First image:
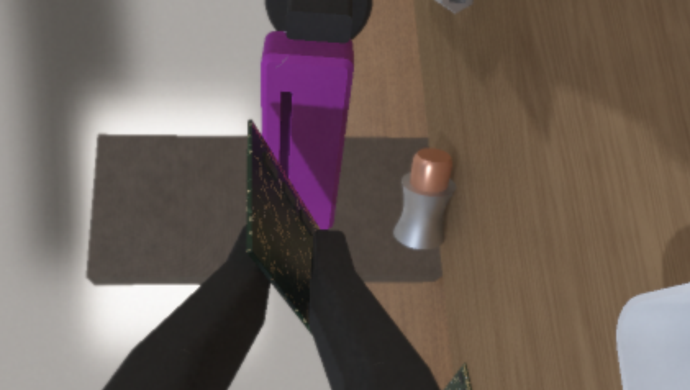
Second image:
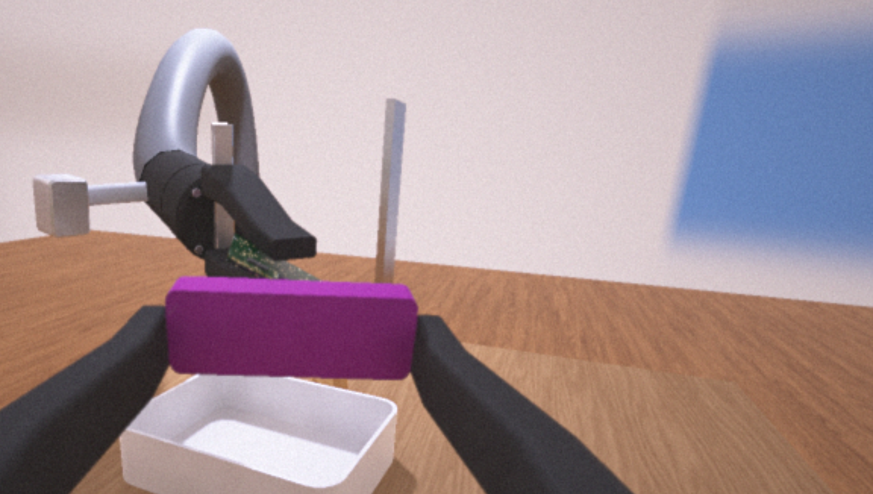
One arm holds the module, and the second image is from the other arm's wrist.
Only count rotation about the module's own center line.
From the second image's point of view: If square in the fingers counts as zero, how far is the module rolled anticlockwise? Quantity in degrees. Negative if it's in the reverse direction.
-28
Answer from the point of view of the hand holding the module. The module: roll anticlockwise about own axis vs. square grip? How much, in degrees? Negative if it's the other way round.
28
